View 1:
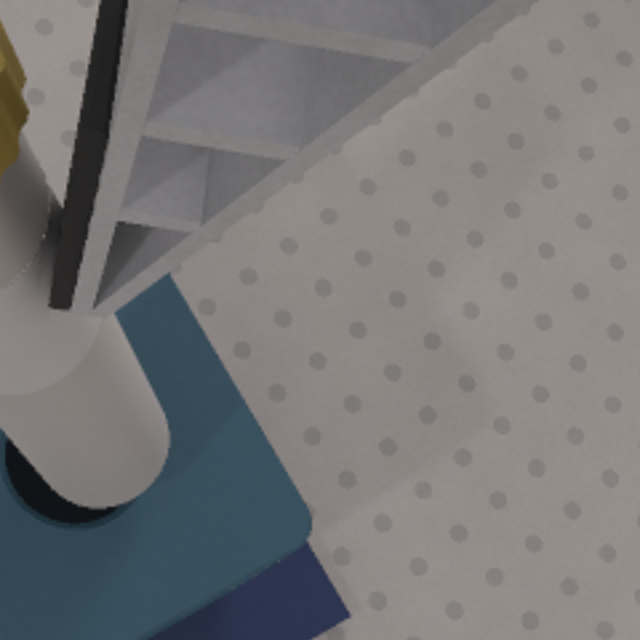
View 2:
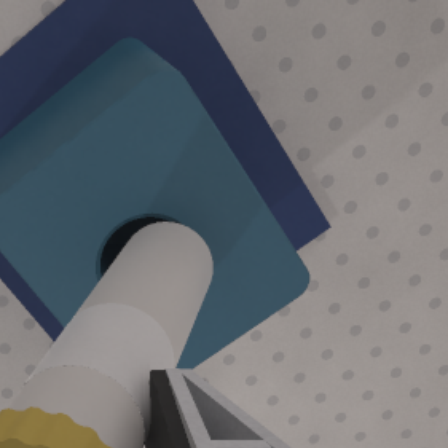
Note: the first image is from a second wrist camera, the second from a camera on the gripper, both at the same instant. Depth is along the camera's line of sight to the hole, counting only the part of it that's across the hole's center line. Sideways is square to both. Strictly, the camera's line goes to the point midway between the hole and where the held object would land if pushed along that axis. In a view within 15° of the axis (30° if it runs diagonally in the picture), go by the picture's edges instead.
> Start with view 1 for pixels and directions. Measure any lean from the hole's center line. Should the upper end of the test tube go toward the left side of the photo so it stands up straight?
No

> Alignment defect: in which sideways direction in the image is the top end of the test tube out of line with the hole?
Left

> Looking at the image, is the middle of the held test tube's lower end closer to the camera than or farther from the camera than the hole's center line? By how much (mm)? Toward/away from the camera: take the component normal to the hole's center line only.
farther, 2 mm

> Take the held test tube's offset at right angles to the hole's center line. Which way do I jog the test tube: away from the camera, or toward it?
toward

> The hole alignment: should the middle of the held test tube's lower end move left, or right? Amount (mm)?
left, 3 mm

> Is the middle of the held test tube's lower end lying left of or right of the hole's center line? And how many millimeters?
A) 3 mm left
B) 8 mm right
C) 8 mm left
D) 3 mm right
D
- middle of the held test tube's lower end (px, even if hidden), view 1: (103, 444)
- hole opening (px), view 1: (74, 454)
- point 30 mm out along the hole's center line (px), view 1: (105, 397)
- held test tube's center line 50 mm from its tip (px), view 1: (14, 309)
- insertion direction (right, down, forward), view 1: [-0.13, 0.18, 0.97]
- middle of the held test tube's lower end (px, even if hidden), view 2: (167, 266)
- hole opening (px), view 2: (147, 264)
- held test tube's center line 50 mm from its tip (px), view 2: (114, 361)
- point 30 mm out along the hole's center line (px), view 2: (173, 319)
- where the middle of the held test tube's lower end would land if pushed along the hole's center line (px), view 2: (163, 259)
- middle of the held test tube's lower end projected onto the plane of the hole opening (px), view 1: (99, 451)

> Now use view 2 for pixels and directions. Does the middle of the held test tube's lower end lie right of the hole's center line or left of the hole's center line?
right
